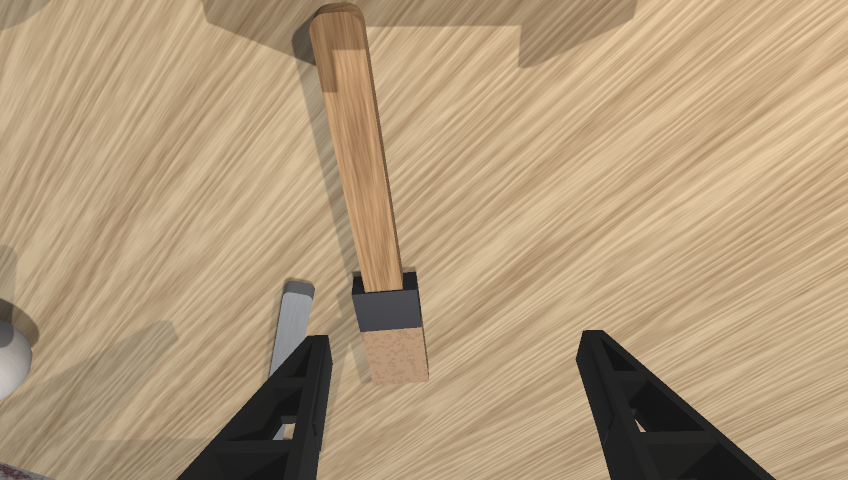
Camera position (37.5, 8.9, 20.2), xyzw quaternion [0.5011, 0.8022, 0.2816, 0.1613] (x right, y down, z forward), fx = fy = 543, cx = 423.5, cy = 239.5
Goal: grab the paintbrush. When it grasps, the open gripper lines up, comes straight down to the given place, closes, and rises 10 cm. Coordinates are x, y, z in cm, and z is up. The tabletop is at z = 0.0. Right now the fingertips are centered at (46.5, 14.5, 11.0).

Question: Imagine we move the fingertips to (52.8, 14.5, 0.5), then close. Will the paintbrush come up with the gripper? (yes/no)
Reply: yes
